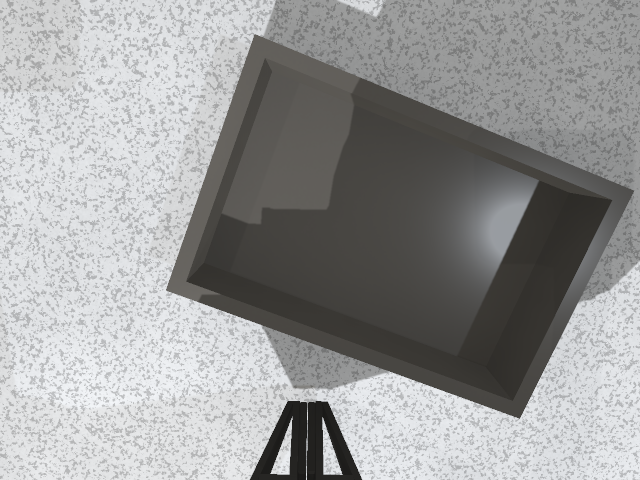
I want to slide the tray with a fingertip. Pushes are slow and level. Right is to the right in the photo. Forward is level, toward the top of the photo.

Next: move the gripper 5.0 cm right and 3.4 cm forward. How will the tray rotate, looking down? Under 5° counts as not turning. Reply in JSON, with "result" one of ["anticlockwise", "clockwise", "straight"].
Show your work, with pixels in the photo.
The push goes from (307, 406) to (480, 296).
In the photo, it goes mostly right.
The center of mass is at (388, 230).
The push's line passes below the center of mass.
Pushing right, below the center of mass, turns it counterclockwise.
Answer: {"result": "anticlockwise"}
